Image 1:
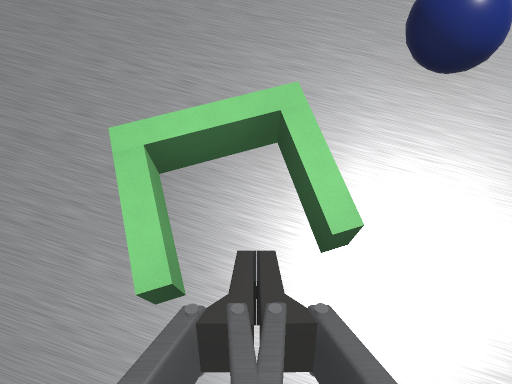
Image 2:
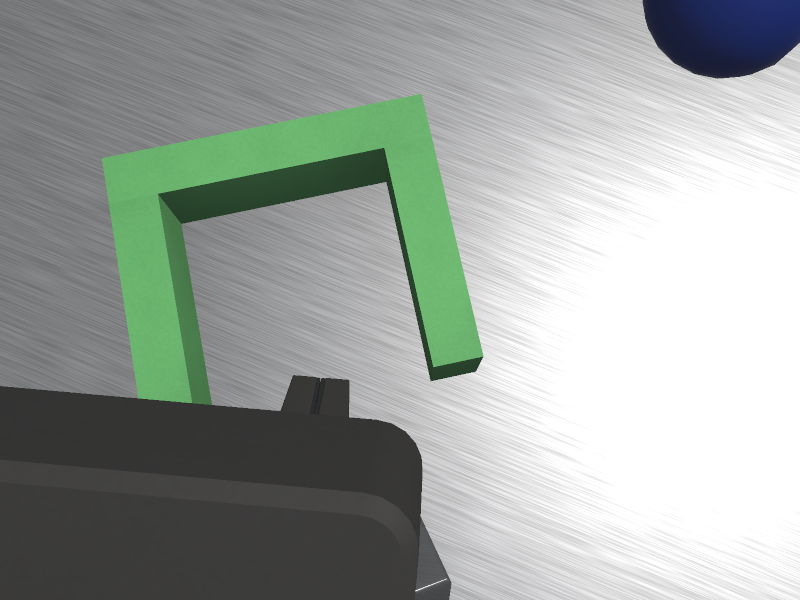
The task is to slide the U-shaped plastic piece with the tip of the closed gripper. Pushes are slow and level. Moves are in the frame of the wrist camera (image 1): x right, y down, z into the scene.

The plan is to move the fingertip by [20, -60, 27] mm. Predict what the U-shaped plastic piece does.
It slides, and turns counterclockwise by about 20° (seen from above).
